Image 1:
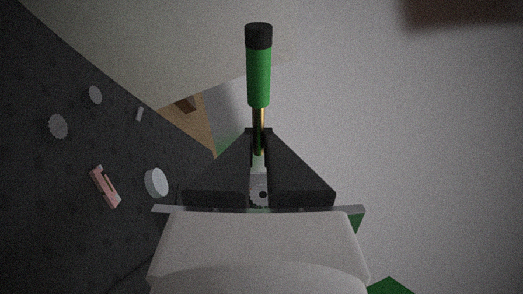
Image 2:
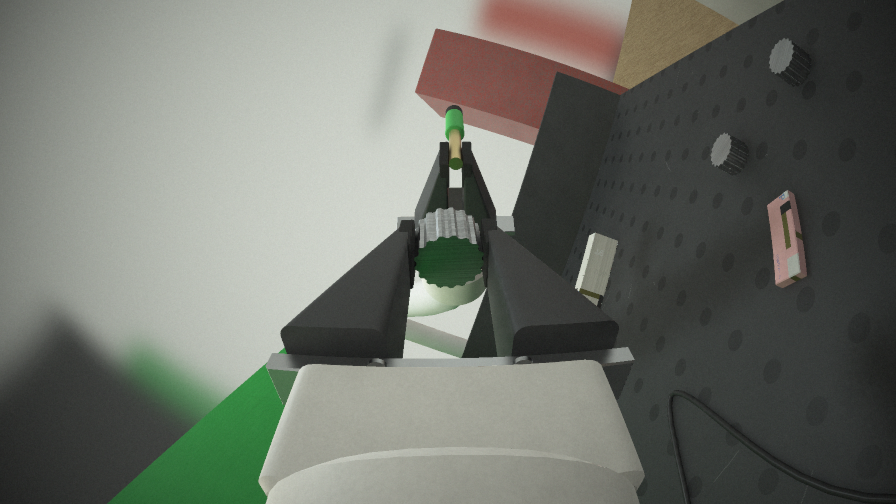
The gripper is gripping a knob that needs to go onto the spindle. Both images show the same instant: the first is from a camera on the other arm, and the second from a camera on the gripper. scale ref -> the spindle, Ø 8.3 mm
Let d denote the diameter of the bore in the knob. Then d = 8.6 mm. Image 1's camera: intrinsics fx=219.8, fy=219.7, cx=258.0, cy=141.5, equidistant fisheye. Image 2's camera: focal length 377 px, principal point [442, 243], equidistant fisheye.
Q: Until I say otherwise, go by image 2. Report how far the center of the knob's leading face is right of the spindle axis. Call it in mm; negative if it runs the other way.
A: -5

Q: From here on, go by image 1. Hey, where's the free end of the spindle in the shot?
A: [258, 152]

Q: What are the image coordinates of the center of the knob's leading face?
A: [263, 194]

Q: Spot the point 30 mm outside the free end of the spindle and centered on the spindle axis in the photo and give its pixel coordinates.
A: [258, 173]

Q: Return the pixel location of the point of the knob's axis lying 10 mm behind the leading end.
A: [262, 199]

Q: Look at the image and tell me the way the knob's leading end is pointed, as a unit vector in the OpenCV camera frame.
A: [0.05, -0.68, -0.73]

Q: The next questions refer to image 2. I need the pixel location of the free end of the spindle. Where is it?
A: [455, 163]

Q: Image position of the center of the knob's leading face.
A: [447, 234]

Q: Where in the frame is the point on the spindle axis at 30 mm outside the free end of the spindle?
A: [456, 188]

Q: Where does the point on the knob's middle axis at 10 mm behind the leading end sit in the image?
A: [448, 249]

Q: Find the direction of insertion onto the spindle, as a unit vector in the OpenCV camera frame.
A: [0.02, -0.62, 0.79]

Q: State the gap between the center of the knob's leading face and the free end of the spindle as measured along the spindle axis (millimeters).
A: 70

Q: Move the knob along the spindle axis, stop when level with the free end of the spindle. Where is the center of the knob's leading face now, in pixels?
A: [447, 163]

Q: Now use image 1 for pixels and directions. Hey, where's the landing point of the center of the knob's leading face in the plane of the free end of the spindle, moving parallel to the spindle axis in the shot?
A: [264, 152]
